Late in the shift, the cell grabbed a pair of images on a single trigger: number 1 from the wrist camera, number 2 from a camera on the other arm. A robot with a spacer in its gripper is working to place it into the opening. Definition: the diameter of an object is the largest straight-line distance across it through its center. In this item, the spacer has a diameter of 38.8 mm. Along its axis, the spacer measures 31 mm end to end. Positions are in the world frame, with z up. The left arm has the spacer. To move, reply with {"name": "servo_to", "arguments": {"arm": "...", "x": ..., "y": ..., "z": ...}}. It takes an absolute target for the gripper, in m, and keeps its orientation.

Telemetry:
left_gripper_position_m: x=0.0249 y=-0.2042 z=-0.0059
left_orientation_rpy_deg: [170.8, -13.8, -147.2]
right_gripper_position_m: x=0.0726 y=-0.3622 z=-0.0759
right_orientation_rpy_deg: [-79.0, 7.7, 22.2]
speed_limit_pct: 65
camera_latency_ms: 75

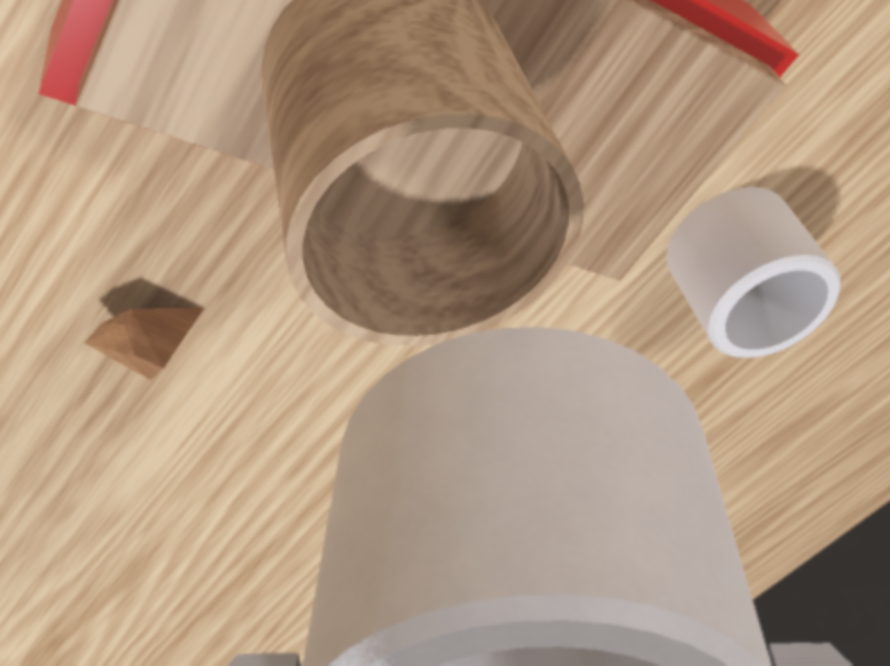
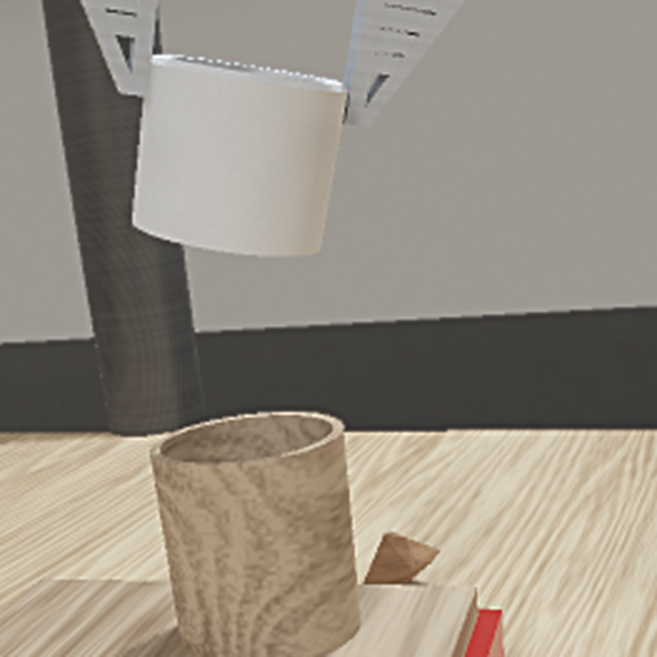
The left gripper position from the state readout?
x=0.0249 y=-0.2042 z=-0.0059

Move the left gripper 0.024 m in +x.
{"name": "servo_to", "arguments": {"arm": "left", "x": 0.0489, "y": -0.2042, "z": -0.0059}}
